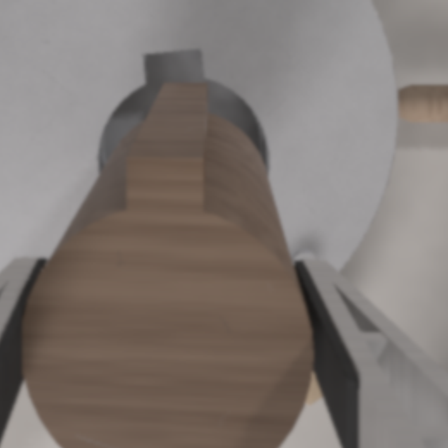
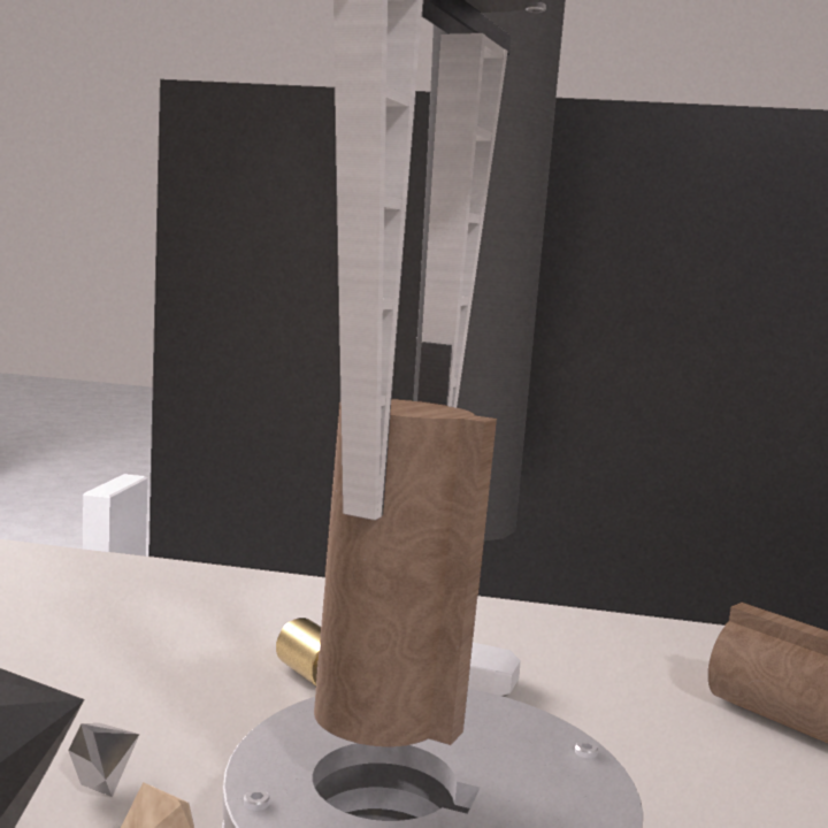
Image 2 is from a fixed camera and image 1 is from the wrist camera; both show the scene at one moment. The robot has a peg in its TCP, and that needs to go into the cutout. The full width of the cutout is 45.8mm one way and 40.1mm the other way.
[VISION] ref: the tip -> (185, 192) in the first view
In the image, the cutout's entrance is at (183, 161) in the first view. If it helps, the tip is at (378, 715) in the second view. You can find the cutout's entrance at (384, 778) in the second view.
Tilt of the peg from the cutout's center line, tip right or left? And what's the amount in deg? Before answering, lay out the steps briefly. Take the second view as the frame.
Tip at (378, 715)
50 mm back along its center line: (394, 539)
If it were straight, that would be at (390, 541)
The difference has a component of 4.5 px right
At about 3.73 px/mm, that's 4.5 / 3.73 = 1.2 mm
Its rear end leans asin(1.2 / 50) = 1° that way, so its tip points left
Answer: Left, 1°
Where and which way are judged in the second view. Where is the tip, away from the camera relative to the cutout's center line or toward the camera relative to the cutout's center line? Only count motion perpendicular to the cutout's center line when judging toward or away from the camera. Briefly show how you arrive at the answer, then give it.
Tip at (378, 715), cutout at (384, 778)
Gap along the axis ≈ 17.9 mm
Pushed straight in, it lands at (374, 775)
Its miss has a component of 2.0 px away from the camera
Scale that way ≈ 1.96 px/mm
Offset = 2.0 / 1.96 = 1.0 mm
Answer: Away
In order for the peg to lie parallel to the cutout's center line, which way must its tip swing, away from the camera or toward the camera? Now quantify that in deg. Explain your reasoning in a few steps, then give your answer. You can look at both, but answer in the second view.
Tip at (378, 715)
50 mm back along its center line: (394, 539)
If it were straight, that would be at (390, 541)
The difference has a component of 2.3 px away from the camera
At about 1.11 px/mm, that's 2.3 / 1.11 = 2.1 mm
Its rear end leans asin(2.1 / 50) = 2° that way, so its tip points toward the camera
Answer: Away, 2°
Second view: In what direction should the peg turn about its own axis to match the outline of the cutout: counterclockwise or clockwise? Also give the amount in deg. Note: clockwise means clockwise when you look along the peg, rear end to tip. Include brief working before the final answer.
Across its tip, its midline runs from (313, 696) to (447, 735)
Matched to the cutout, that would run from (310, 699) to (449, 732)
So it's rolled about 6° clockwise
Answer: Counterclockwise, 6°
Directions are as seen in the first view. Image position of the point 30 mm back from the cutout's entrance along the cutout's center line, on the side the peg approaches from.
(185, 190)
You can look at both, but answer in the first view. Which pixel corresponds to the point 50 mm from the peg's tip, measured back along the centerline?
(176, 262)
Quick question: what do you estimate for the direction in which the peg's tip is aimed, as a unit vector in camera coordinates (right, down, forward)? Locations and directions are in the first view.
[0.08, -0.02, 1.00]
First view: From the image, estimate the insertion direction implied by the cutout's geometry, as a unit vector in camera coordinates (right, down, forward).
[0.03, -0.02, 1.00]
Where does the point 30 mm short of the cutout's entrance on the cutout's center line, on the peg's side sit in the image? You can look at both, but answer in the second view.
(391, 676)
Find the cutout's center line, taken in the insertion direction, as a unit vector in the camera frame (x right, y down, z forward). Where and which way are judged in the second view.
[-0.07, 0.98, 0.17]
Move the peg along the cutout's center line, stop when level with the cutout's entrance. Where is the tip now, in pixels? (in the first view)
(184, 174)
